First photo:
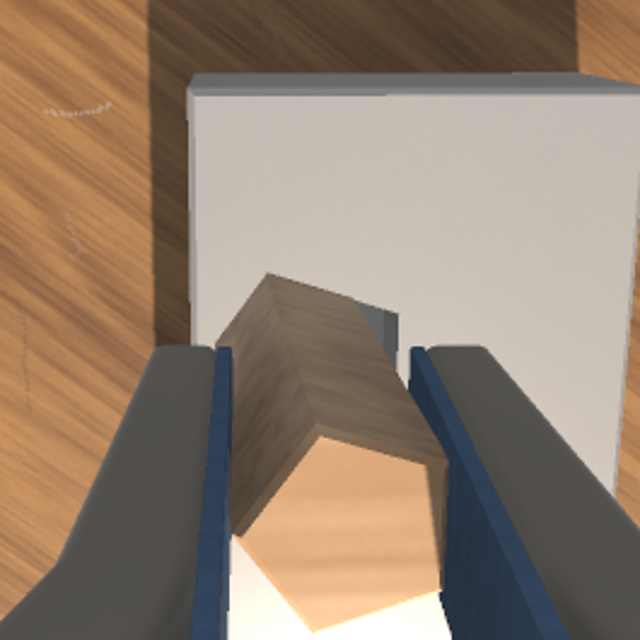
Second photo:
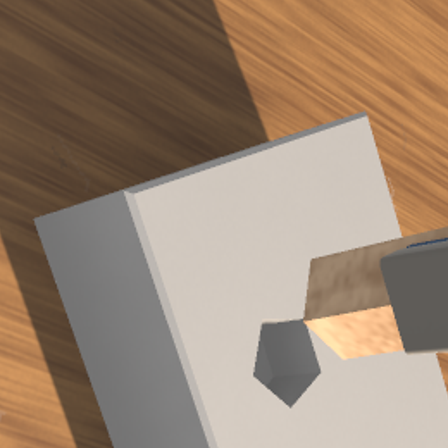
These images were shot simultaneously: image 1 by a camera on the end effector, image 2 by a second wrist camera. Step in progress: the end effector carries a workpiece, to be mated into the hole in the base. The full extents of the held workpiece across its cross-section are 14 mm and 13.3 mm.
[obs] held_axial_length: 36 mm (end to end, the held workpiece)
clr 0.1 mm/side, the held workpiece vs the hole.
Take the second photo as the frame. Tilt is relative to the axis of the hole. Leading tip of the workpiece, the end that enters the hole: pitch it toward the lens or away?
Away
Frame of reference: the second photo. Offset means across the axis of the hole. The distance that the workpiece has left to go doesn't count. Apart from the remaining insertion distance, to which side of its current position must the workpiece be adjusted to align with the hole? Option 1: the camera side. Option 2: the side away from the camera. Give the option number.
2
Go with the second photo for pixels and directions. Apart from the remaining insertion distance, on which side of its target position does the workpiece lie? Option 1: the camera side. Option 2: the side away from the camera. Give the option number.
1
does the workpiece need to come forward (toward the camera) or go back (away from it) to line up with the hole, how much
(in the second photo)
back, 10.0 mm
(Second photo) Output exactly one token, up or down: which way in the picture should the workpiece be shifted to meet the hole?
down
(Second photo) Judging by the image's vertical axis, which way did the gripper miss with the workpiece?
Up
